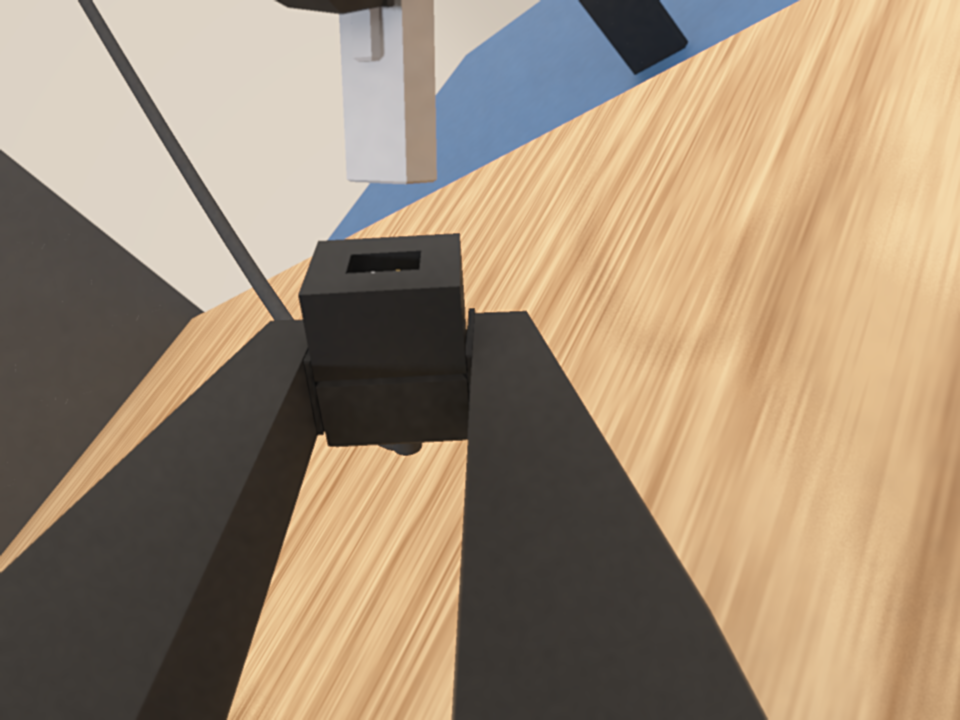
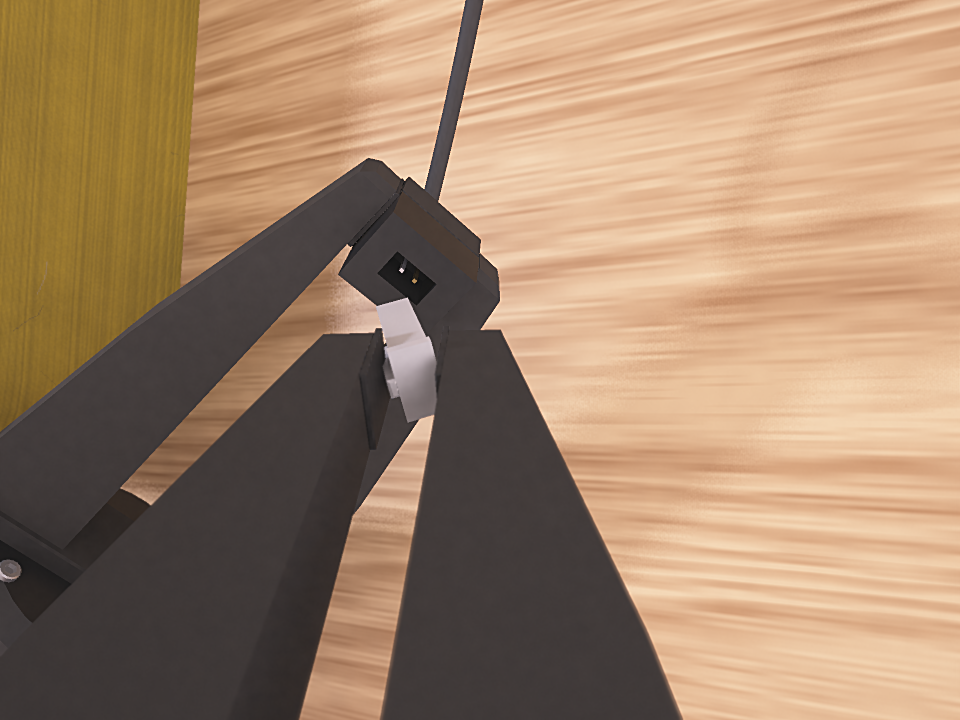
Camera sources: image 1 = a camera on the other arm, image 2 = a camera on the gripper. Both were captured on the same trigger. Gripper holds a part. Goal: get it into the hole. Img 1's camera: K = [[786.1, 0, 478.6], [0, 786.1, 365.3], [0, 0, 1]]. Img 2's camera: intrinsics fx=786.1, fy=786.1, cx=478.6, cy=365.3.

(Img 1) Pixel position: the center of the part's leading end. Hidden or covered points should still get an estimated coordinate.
[391, 182]
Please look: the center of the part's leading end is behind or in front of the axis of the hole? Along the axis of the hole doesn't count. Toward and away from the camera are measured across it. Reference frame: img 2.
behind
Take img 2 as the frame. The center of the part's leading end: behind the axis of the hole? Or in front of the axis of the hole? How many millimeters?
behind, 3.8 mm
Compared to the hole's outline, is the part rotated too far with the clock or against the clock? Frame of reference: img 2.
with
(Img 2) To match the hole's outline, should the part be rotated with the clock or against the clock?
against
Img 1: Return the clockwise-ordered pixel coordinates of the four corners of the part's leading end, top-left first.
[346, 182], [378, 180], [436, 182], [406, 184]
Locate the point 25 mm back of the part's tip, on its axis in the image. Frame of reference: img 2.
[415, 373]
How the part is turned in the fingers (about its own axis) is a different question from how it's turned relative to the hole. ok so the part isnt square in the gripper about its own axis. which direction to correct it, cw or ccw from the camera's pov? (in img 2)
cw
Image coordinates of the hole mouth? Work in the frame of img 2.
[407, 278]
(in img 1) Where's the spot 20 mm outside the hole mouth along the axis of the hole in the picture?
[363, 101]
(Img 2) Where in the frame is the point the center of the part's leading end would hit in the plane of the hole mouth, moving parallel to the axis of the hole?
[406, 299]
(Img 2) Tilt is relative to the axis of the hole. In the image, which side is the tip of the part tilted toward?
Left
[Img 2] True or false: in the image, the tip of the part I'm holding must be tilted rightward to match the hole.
True
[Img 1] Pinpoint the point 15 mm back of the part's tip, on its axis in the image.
[387, 43]
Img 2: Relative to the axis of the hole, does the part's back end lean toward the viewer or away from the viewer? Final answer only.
toward
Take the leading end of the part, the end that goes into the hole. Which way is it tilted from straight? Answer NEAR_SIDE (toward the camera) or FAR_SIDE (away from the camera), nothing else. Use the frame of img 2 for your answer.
FAR_SIDE
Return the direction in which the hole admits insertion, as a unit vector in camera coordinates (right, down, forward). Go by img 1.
[0.05, 0.84, 0.54]
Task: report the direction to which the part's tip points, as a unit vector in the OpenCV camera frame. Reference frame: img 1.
[0.00, 0.96, 0.28]
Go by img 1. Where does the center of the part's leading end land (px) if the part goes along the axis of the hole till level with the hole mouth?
[401, 271]
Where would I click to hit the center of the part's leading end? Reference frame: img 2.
[398, 326]
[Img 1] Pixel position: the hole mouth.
[384, 261]
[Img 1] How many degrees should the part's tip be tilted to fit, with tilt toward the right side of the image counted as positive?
5°
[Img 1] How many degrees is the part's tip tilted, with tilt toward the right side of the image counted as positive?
-5°
